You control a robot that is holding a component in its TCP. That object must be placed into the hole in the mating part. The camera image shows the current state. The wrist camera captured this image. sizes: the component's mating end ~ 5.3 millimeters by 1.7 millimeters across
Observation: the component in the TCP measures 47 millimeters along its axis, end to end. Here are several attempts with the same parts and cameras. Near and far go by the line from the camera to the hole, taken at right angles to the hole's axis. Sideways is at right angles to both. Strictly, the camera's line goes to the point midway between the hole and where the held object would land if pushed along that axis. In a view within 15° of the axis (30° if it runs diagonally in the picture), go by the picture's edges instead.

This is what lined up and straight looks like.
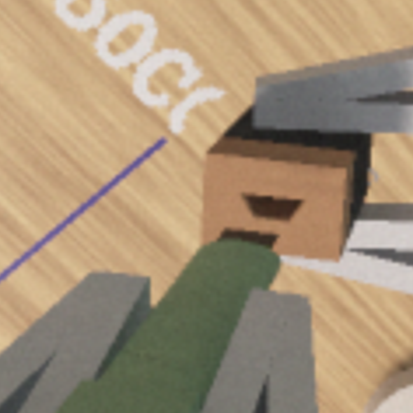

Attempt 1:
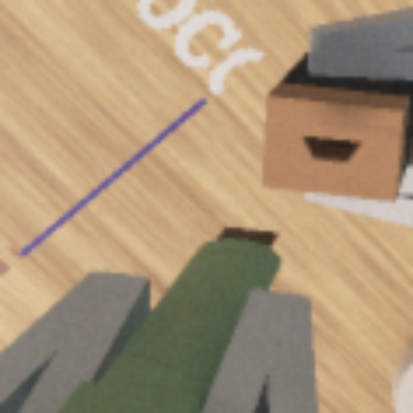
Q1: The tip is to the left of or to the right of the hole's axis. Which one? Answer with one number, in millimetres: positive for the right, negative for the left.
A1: -2.2
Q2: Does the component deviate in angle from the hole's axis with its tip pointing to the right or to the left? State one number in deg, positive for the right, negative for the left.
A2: 0
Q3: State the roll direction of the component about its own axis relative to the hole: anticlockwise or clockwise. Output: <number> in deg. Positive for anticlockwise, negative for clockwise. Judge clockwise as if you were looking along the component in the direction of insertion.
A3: 0
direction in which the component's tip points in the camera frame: [0.06, -0.27, 0.96]

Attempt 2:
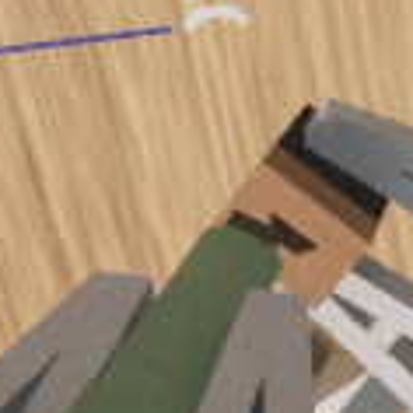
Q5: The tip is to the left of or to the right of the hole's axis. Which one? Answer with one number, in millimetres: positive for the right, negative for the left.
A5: -0.2
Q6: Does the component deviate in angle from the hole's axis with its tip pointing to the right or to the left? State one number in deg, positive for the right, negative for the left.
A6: 0
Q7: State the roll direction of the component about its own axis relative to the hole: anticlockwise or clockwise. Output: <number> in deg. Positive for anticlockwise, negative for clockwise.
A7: 12
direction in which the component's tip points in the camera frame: [0.08, -0.32, 0.94]
